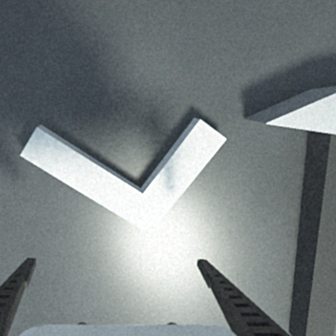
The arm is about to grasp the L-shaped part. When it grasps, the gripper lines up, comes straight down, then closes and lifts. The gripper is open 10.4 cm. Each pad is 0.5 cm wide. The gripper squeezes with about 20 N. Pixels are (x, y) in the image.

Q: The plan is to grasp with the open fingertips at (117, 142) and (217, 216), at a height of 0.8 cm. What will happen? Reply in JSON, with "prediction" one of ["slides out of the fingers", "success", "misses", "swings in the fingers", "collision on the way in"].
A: {"prediction": "success"}
